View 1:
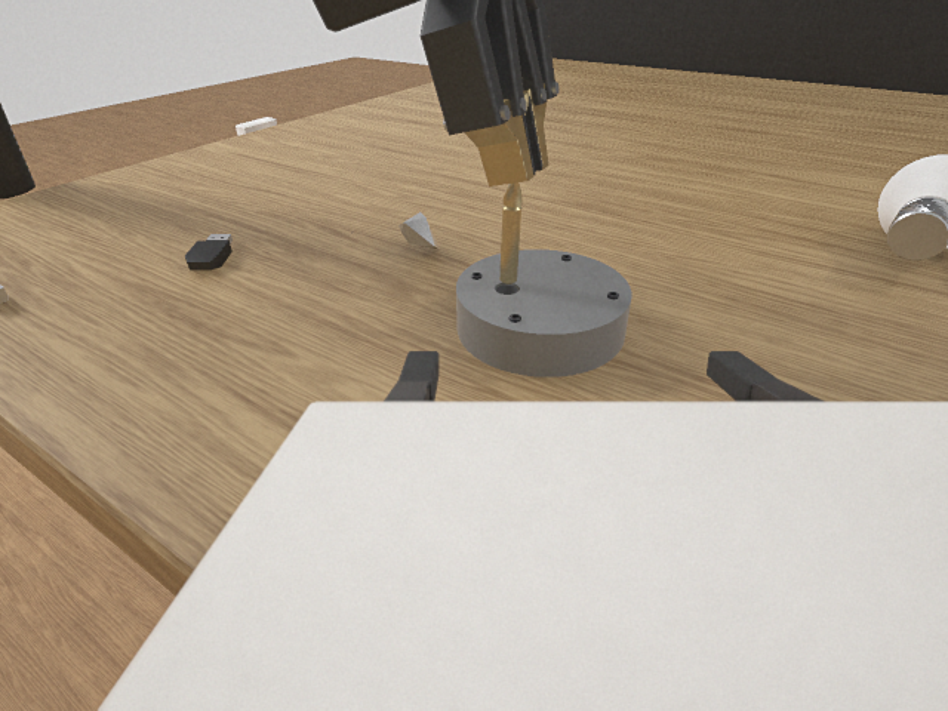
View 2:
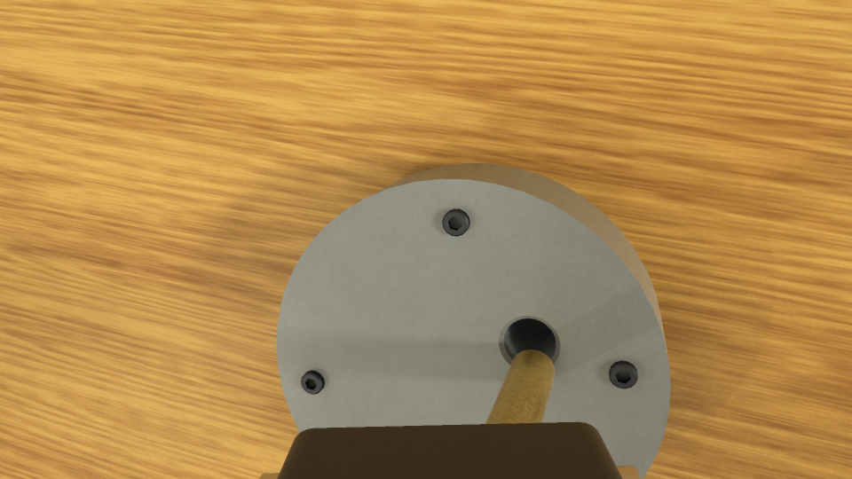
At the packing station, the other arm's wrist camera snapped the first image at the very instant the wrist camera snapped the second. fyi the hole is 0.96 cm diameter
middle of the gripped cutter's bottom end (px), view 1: (508, 280)
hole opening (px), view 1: (507, 288)
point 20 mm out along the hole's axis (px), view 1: (508, 246)
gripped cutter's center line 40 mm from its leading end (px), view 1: (513, 192)
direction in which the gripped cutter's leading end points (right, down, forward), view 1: [-0.01, 0.81, 0.59]
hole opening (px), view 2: (529, 344)
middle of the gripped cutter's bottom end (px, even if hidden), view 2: (533, 368)
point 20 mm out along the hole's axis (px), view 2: (512, 396)
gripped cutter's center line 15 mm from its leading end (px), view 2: (519, 408)
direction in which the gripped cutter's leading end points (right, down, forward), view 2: [0.30, -0.24, 0.92]
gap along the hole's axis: 1.7 mm
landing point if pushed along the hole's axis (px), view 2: (534, 363)
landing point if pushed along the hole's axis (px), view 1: (508, 284)
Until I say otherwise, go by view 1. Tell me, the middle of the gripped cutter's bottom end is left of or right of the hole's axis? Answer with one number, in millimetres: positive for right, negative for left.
0.4
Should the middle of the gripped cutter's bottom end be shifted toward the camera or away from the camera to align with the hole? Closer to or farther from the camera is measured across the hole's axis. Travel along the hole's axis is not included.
toward
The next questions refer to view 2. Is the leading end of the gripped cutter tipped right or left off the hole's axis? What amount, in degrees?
right, 1 degree
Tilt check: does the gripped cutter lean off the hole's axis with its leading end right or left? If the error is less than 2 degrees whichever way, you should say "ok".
ok
